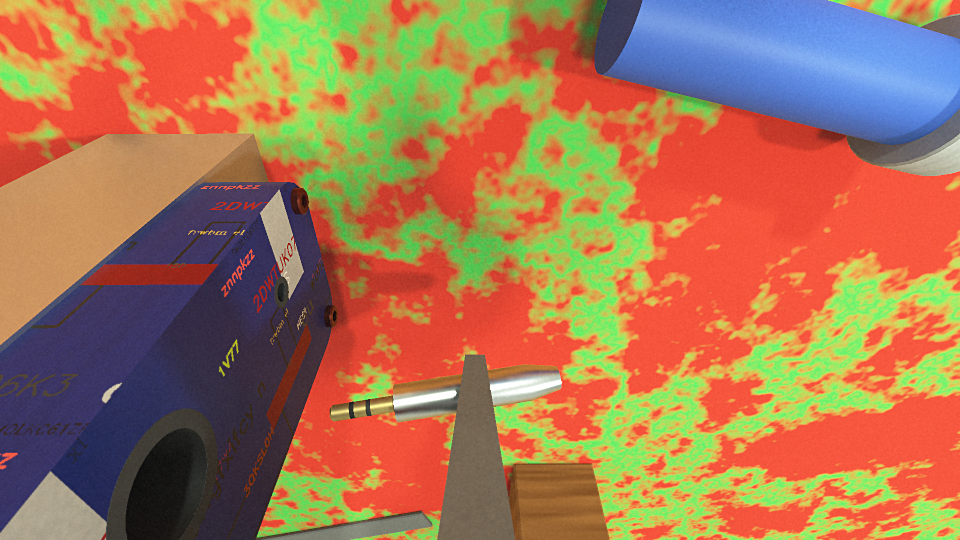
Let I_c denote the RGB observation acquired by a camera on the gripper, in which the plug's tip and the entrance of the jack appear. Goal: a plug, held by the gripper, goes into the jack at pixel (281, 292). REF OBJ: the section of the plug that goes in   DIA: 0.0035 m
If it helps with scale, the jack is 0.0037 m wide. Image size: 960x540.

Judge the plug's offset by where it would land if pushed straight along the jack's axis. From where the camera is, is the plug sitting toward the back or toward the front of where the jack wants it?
back
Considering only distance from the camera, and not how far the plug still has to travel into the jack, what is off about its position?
It is too far from the camera
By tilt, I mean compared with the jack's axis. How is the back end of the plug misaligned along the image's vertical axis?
Tilted up
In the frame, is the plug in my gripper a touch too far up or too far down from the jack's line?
down
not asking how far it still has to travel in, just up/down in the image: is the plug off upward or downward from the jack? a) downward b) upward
a
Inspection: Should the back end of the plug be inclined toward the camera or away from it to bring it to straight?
The back end should be inclined 4° toward the camera.
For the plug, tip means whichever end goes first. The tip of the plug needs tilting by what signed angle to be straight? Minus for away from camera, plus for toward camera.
-4°
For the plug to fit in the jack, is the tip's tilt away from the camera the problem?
No
